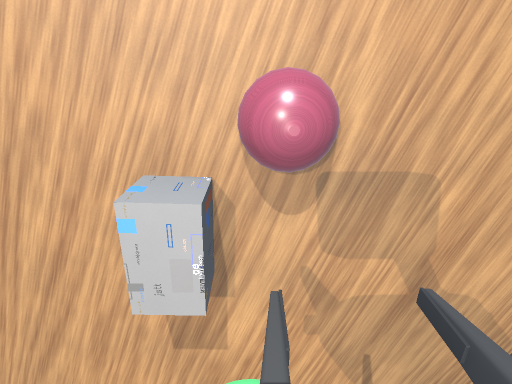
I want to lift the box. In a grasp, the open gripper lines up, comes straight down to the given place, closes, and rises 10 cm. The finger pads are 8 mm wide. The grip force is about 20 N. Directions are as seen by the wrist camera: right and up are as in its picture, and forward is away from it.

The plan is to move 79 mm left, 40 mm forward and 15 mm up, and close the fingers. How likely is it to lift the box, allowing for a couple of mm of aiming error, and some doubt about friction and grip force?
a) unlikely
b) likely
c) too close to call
b

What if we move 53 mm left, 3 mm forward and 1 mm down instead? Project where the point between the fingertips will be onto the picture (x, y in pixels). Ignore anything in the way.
(216, 295)

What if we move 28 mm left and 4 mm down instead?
(277, 305)

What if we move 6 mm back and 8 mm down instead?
(355, 324)

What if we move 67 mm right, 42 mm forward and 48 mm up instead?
(447, 180)

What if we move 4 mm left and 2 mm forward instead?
(337, 293)

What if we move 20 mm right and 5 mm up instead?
(399, 284)
